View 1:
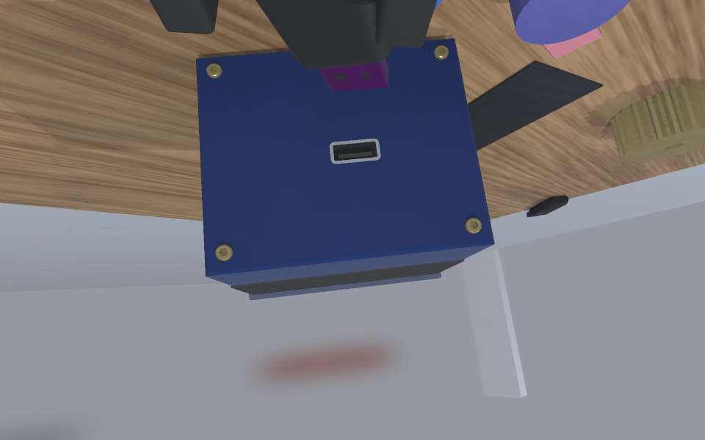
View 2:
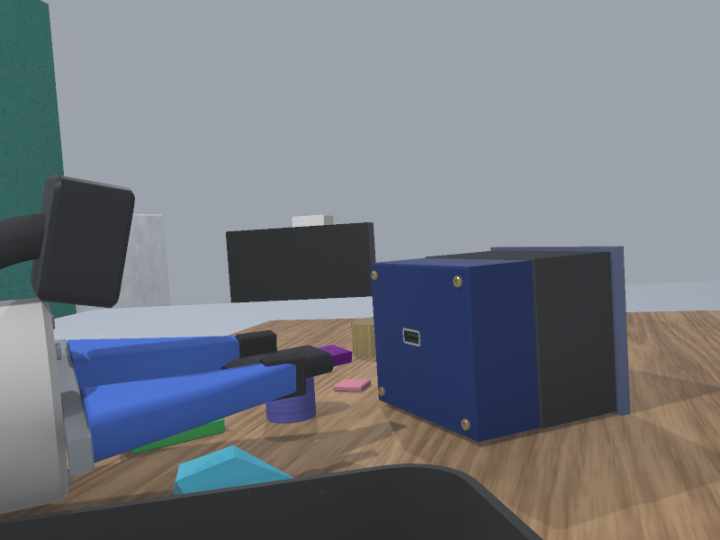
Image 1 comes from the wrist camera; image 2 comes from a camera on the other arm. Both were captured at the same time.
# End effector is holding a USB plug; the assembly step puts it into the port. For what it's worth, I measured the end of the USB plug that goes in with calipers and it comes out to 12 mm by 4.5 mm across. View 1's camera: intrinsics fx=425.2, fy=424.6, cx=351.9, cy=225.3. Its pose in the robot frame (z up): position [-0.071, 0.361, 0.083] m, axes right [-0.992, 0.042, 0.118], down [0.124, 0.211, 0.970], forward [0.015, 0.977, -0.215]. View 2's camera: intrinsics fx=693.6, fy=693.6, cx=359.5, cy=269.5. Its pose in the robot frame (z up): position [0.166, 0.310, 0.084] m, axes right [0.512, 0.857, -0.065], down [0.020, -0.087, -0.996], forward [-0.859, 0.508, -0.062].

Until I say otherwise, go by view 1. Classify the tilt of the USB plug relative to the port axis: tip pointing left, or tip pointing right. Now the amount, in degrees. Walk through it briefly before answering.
Tip at (360, 80)
20 mm back along its center line: (331, 19)
If it were straight, that would be at (367, 12)
The difference has a component of 34.7 px left
At about 6.09 px/mm, that's 34.7 / 6.09 = 5.7 mm
Its back end leans asin(5.7 / 20) = 17° that way, so its tip points right
=> Right, 17°

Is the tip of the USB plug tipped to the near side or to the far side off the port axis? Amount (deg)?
Far side, 4°

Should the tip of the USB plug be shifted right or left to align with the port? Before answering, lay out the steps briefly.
Tip at (360, 80), port at (355, 151)
Gap along the axis ≈ 32.3 mm
Pushed straight in, it lands at (353, 143)
Its miss has a component of 2.5 px left
Scale that way ≈ 3.53 px/mm
Offset = 2.5 / 3.53 = 0.7 mm
=> Right

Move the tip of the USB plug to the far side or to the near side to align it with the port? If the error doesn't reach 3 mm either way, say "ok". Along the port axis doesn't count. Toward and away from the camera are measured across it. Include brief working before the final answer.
View 1: tip at (360, 80), port at (355, 151)
View 2: tip at (342, 353), port at (411, 337)
Let g be the gap along the axis, d the offset away from view 1's camera, and s the offset to the right in view 1
s ≈ -0.7 mm
In view 1 it looks 14.7 mm out along the axis: 0.39 g + 0.92 d + 0.01 s = 14.7
In view 2 it looks 28.3 mm out along the axis: 0.87 g + 0.2 d + 0.45 s = 28.3
Solving: g = 32.4 mm, d = 2.3 mm
=> ok

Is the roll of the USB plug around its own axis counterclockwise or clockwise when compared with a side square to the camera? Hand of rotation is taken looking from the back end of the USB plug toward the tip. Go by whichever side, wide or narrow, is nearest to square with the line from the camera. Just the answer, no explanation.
Clockwise

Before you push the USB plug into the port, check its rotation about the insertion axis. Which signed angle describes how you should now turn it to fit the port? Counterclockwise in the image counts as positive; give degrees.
+9°

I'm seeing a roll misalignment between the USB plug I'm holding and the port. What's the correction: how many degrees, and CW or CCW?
9° CCW

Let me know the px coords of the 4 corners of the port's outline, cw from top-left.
(332, 145), (375, 141), (377, 156), (334, 161)

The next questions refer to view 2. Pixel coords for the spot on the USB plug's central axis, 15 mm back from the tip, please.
(313, 359)

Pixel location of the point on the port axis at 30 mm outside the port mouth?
(346, 346)

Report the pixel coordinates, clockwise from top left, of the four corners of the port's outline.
(403, 329), (418, 333), (419, 344), (404, 340)

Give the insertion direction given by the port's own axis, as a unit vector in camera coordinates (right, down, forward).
[0.90, -0.09, 0.44]

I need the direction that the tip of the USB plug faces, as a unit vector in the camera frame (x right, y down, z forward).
[0.73, -0.08, 0.68]

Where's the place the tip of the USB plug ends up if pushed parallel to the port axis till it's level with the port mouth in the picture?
(411, 342)
